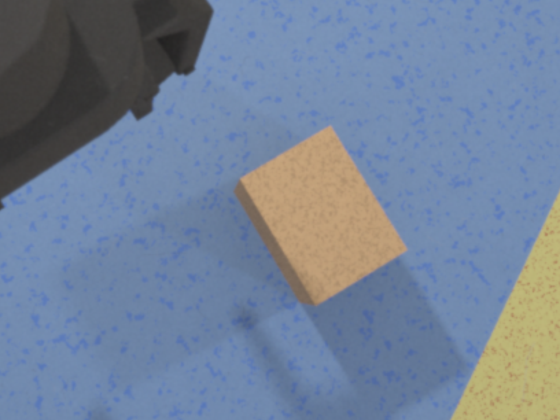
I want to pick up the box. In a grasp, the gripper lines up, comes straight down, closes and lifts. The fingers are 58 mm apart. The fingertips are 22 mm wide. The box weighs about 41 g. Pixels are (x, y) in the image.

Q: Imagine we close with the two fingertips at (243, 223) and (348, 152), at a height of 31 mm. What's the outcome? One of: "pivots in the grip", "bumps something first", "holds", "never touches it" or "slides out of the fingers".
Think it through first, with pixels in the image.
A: Way in: clear.
The fingers overlap it by 29 mm from their tips.
Width at the pads: 45 mm
Once gripped, the pads press on it head-on.
Weight: about 41 g
Center of mass: (314, 218), 16 mm horizontally from the middle of where it's gripped
The pads can hold that.
Answer: holds
